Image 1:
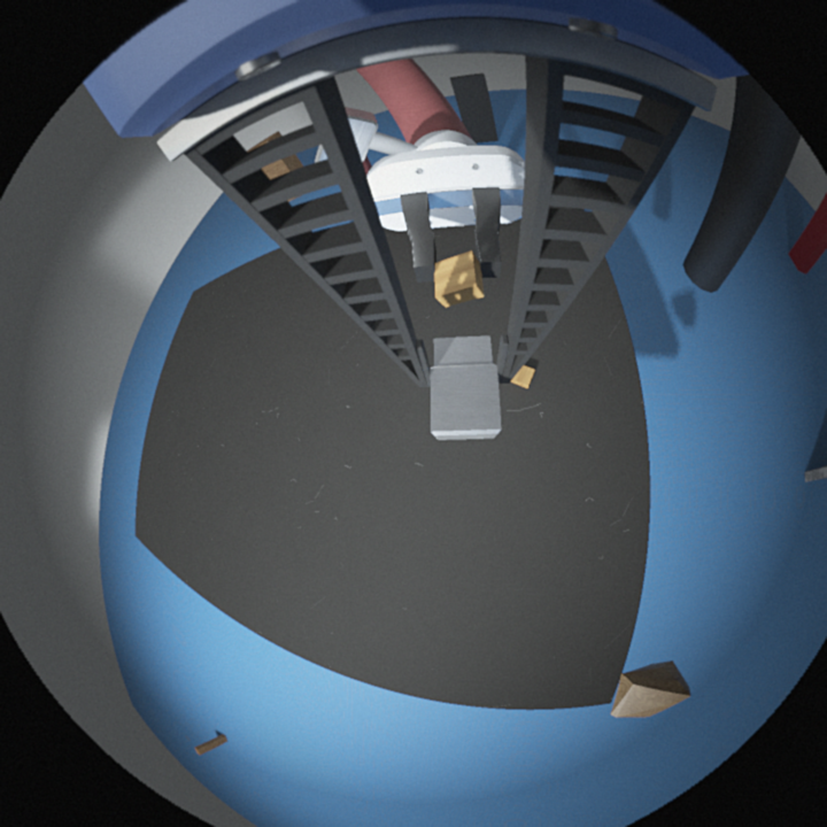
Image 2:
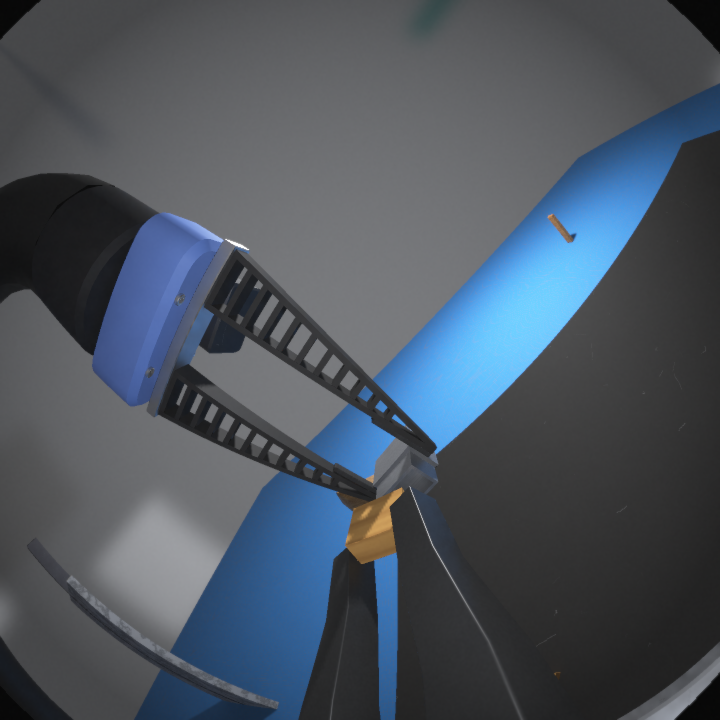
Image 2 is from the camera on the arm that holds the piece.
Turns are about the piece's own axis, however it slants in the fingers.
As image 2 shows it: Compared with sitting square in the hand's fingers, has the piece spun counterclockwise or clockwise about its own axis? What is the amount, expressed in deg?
clockwise, 23°
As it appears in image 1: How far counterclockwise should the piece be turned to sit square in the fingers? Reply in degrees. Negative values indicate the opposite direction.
-23
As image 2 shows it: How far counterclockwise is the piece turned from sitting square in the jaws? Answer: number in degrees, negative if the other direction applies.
-23
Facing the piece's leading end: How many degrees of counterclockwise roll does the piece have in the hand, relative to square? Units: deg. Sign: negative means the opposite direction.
23
